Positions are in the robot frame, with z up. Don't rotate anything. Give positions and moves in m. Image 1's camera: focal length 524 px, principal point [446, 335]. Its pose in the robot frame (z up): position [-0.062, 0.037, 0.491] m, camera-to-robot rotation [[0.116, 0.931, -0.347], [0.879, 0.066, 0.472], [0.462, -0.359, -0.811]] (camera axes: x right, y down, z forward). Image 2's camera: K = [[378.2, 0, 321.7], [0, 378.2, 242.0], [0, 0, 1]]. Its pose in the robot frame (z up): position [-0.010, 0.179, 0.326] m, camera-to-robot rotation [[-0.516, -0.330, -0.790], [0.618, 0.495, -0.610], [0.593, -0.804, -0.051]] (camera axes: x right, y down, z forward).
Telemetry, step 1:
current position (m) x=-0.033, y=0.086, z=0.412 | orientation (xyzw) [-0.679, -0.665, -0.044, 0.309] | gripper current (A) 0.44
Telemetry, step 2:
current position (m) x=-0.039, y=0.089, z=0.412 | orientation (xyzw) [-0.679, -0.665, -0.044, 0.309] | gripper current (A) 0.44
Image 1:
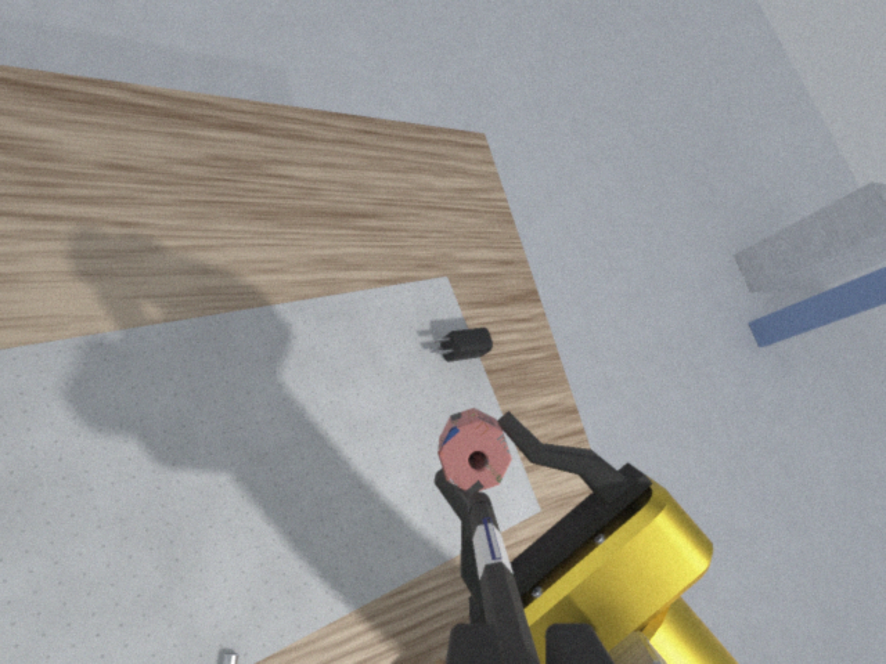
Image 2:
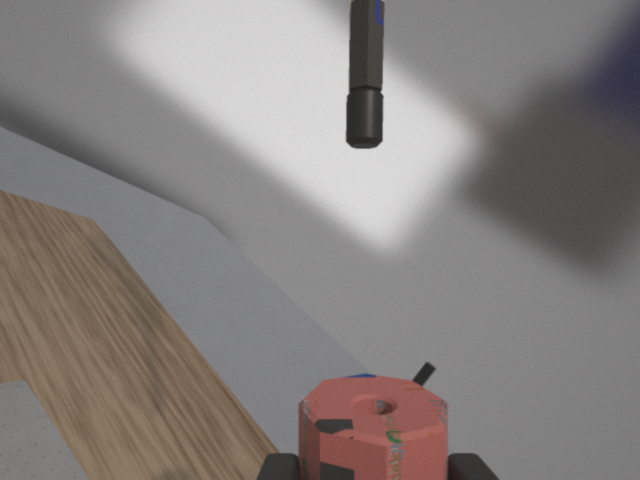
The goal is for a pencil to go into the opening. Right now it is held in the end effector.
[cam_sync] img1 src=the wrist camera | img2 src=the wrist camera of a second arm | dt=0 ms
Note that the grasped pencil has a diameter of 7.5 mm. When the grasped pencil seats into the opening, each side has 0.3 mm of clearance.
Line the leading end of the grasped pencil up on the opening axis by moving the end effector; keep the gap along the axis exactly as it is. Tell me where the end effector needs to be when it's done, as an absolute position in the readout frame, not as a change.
x=-0.039, y=0.091, z=0.413
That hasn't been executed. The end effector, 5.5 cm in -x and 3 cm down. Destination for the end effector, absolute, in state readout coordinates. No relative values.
x=-0.094, y=0.089, z=0.382
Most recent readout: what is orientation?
[-0.679, -0.665, -0.044, 0.309]
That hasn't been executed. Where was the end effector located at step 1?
x=-0.033, y=0.086, z=0.412
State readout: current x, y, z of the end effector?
x=-0.039, y=0.089, z=0.412
